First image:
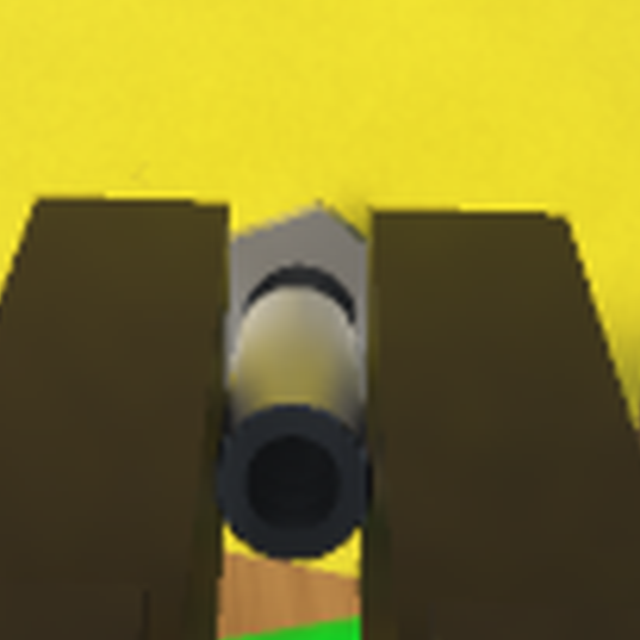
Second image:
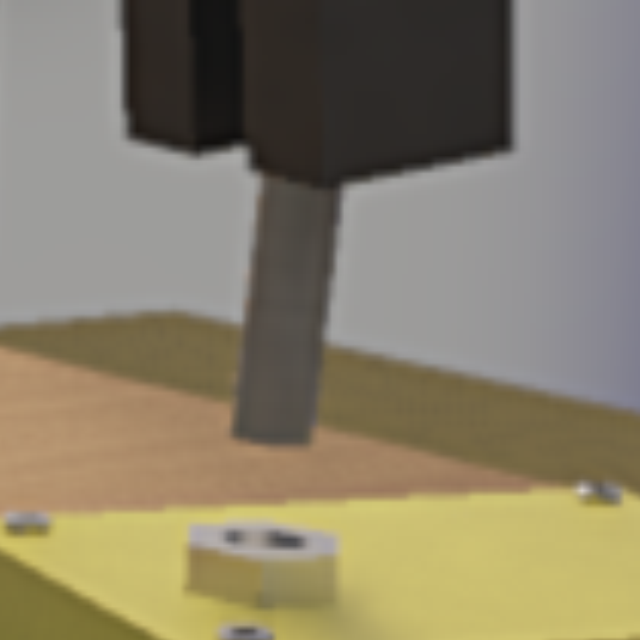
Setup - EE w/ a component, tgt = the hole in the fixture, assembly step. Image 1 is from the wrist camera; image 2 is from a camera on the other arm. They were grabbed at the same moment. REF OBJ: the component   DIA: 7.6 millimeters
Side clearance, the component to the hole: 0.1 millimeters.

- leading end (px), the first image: (296, 346)
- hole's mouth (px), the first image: (300, 322)
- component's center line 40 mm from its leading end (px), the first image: (293, 452)
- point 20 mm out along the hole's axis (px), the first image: (289, 377)
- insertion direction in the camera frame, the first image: [0.11, -0.01, 0.99]
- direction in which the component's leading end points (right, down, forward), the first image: [0.08, 0.03, 1.00]
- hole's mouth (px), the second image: (263, 539)
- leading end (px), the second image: (271, 439)
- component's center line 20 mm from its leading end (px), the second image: (297, 218)
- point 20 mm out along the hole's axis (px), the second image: (279, 320)
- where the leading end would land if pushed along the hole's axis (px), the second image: (264, 539)
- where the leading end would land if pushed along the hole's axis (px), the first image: (300, 323)
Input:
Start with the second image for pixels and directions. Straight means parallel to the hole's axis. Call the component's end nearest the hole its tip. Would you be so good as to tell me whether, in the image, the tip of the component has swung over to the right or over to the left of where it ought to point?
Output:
It has swung 2.8° over to the left.
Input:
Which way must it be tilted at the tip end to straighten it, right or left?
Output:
right
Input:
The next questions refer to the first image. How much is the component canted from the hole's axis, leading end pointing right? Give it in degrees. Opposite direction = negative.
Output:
-1.7
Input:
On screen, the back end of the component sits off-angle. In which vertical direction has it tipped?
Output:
Up
